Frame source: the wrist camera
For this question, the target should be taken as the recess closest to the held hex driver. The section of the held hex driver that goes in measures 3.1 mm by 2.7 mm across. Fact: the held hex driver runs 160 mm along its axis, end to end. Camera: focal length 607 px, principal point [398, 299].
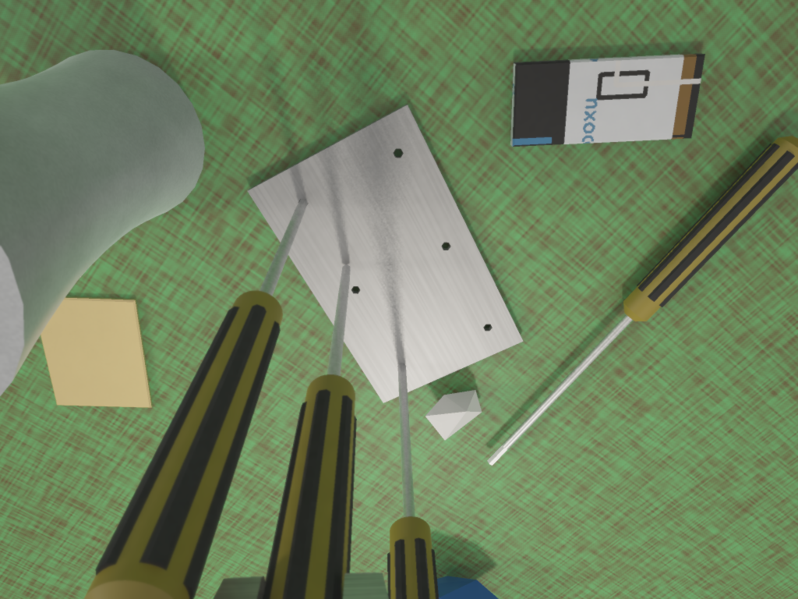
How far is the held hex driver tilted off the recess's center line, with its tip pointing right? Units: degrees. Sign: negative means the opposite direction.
0

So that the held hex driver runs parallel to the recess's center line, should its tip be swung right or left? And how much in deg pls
0 deg

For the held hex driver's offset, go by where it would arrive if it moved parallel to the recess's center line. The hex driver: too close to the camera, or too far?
Too close

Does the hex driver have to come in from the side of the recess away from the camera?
No

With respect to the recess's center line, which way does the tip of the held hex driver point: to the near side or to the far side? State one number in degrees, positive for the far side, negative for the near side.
4

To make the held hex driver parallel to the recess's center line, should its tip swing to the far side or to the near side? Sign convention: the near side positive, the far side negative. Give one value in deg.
4

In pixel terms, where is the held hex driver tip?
[346, 268]

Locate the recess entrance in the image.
[355, 290]

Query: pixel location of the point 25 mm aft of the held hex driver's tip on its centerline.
[343, 294]

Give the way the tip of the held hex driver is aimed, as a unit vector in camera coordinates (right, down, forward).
[-0.04, -0.38, 0.93]

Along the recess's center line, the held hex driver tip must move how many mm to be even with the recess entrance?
2.0 mm

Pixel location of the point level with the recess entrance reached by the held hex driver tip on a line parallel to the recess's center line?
[346, 266]

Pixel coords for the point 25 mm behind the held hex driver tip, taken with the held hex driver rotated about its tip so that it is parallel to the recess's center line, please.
[342, 299]
